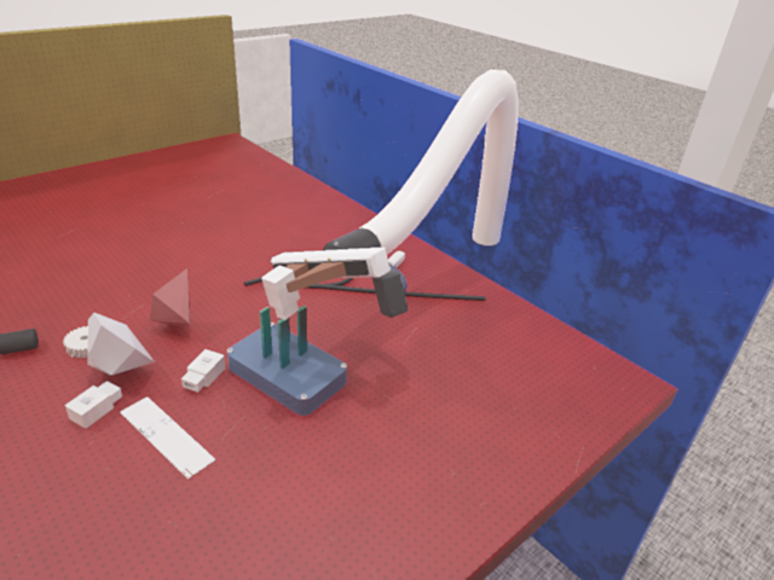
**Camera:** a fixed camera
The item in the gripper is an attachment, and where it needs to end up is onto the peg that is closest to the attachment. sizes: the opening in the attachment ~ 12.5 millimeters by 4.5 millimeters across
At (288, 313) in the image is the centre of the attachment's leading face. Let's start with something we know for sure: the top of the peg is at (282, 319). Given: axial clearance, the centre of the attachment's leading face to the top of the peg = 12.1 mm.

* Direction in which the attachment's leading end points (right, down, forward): [0.13, 0.82, 0.56]
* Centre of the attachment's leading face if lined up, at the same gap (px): (282, 309)
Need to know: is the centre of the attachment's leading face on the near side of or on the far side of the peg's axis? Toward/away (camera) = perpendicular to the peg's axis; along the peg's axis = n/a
Near side
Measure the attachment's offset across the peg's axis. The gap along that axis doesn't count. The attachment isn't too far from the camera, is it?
No, it isn't.
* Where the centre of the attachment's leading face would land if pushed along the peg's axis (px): (288, 322)
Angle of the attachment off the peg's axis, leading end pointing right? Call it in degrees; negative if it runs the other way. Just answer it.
11
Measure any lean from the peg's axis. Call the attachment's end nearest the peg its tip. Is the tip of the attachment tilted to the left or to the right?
The tip is tilted to the right.
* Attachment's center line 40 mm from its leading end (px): (279, 280)
